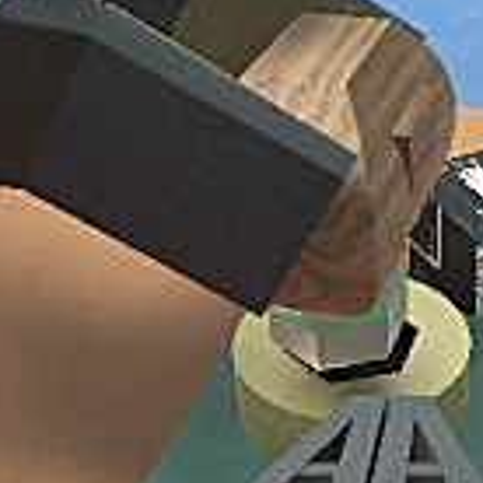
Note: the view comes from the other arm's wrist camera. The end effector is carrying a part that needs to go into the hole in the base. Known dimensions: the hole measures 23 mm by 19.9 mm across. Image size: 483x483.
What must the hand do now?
Swing the part's top 3.3° nearer to the camera, pivoting on its tip. Shift the part 1.8 mm to the right and 5.5 mm further from the camera. Then slide it straight in.
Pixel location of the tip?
[340, 331]
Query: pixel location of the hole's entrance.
[352, 339]
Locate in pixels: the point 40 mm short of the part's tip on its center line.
[325, 99]
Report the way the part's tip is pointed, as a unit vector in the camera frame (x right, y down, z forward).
[0.00, 0.84, 0.54]
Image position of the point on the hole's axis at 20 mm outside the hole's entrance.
[349, 239]
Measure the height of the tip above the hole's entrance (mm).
6.3 mm
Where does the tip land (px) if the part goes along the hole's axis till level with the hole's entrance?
[341, 361]
